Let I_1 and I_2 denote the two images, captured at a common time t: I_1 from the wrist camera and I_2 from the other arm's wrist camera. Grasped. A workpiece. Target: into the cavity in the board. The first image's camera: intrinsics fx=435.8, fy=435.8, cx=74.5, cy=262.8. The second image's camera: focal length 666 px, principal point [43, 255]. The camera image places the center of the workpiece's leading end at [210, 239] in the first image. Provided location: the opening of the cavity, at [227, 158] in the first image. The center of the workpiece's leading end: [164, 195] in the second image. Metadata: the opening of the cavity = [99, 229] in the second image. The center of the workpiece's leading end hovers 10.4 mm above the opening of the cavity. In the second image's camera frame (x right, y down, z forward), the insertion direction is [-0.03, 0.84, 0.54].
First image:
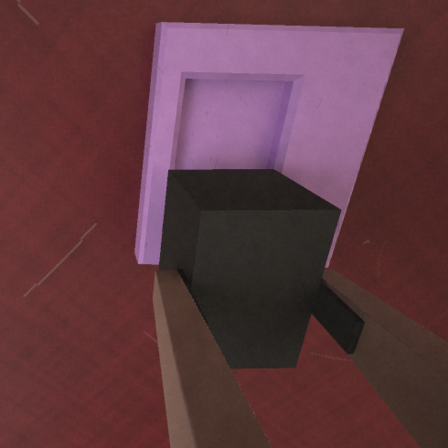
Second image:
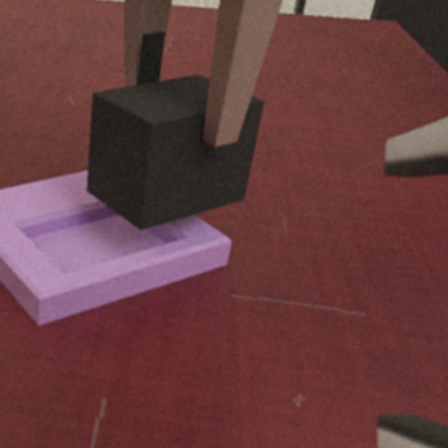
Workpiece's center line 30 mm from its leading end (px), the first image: [244, 284]
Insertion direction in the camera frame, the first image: [-0.01, -0.45, 0.89]
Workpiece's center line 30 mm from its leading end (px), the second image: [175, 114]
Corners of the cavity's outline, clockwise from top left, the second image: [19, 223], [127, 196], [180, 236], [66, 269]
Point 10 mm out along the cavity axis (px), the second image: [101, 204]
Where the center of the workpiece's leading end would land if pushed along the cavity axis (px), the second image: [161, 221]
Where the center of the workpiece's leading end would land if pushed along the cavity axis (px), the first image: [202, 227]
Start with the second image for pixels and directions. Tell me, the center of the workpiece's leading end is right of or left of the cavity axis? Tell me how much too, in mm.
Right, 21.5 mm
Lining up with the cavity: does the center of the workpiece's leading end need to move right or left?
Left
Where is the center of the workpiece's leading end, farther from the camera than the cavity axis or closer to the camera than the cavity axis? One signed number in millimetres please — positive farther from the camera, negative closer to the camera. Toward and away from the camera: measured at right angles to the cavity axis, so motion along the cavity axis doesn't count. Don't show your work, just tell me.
11.1
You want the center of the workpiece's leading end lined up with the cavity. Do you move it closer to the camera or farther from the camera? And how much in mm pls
Closer, 11.1 mm
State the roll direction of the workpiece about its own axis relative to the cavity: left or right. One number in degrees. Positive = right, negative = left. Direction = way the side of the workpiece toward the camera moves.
1
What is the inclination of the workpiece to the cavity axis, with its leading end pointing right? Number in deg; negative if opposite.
0
